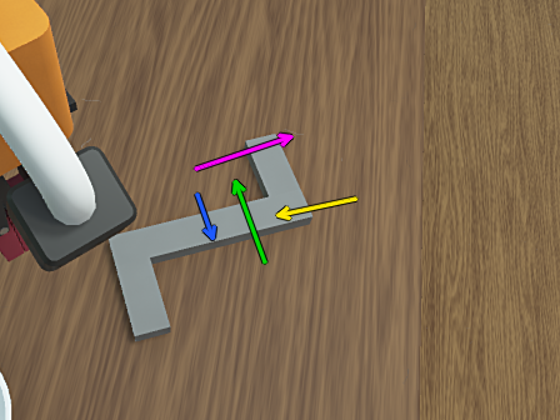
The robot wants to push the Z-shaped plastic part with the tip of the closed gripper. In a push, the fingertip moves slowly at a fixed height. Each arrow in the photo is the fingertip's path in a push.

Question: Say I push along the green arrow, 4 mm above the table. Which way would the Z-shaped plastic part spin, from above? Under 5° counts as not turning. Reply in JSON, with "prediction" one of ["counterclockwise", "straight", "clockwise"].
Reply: {"prediction": "counterclockwise"}

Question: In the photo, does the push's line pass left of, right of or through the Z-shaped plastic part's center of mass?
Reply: Right of it

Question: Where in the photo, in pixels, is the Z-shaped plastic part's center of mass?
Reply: (210, 230)

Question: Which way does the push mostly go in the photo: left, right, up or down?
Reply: up

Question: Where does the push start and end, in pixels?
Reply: From (264, 262) to (235, 182)
